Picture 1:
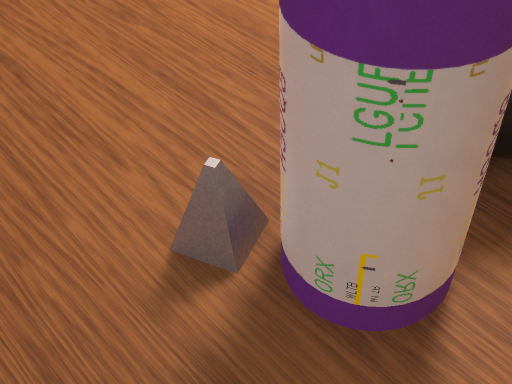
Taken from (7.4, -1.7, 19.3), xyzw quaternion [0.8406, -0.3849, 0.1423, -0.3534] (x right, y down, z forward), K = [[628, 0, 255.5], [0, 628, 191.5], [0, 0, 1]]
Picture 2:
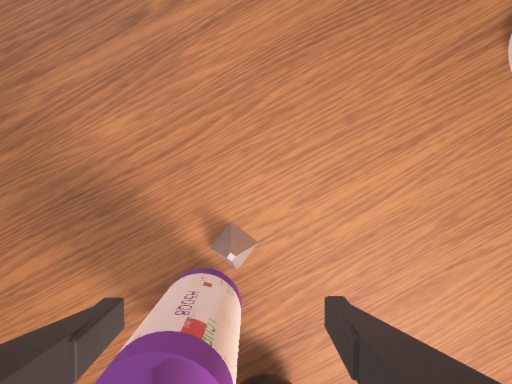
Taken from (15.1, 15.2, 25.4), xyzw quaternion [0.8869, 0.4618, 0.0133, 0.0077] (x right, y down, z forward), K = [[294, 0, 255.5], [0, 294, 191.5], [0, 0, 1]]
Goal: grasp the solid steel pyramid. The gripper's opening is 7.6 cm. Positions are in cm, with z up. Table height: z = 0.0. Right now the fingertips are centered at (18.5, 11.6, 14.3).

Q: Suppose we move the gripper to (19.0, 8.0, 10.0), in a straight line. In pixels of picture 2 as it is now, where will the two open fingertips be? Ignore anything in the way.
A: (110, 324) and (255, 323)

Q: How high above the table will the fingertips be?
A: 10.0 cm

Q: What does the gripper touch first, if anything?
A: Nothing

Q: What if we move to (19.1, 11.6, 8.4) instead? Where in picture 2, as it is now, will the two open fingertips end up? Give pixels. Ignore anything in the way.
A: (174, 277) and (305, 277)

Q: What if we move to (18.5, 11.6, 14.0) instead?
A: (127, 310) and (322, 308)

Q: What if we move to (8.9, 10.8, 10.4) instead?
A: (35, 134) and (186, 134)

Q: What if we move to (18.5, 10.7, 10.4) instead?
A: (143, 289) and (292, 288)
